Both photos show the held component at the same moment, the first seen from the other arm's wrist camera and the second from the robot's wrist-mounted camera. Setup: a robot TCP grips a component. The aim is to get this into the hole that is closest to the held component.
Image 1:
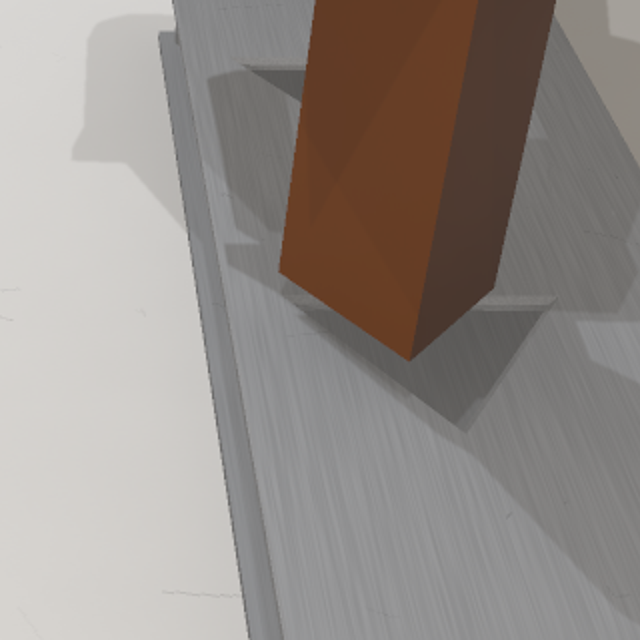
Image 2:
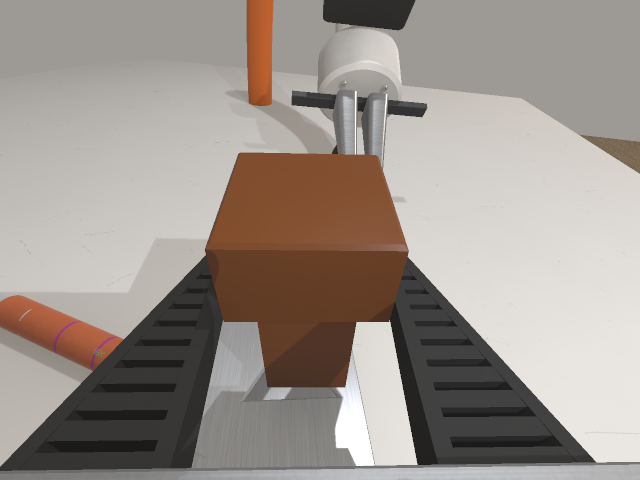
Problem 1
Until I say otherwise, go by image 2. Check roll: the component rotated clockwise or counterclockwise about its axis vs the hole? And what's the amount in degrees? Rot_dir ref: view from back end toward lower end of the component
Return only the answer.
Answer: Clockwise, 3.5 degrees

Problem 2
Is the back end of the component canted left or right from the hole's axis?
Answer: Left

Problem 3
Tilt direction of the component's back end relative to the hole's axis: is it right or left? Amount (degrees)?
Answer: Left, 2.3 degrees

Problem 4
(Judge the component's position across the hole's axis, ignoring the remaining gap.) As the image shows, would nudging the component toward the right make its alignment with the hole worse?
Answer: Yes

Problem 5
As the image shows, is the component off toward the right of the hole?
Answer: Yes

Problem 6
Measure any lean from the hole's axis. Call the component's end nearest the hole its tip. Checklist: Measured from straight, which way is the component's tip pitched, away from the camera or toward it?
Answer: The tip is pitched 6.6° away from the camera.
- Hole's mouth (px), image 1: (434, 338)
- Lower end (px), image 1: (393, 305)
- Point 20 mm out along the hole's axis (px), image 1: (458, 204)
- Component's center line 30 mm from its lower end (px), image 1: (433, 82)
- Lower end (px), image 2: (306, 366)
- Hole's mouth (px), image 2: (290, 373)
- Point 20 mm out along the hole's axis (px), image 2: (292, 342)
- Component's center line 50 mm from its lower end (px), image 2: (307, 287)
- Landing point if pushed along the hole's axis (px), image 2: (306, 373)
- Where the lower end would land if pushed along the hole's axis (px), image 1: (388, 337)

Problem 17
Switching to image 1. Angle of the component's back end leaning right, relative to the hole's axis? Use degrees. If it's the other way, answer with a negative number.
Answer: 1.2

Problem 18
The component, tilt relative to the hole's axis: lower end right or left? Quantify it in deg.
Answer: Left, 1.2 degrees
